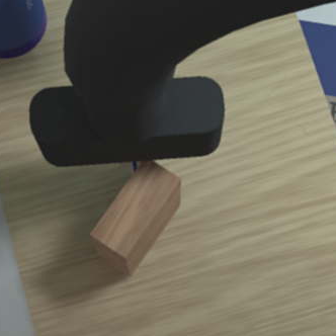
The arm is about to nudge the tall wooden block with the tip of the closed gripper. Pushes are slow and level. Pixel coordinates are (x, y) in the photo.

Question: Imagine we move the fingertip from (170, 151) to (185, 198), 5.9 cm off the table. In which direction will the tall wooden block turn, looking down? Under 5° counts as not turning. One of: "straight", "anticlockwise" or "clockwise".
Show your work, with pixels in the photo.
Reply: In the photo, it goes mostly down.
The center of mass is at (137, 219). Projected to the push's height, it's at (136, 210).
The push's line passes right of the center of mass.
Pushing down, right of the center of mass, turns it clockwise.
Answer: clockwise
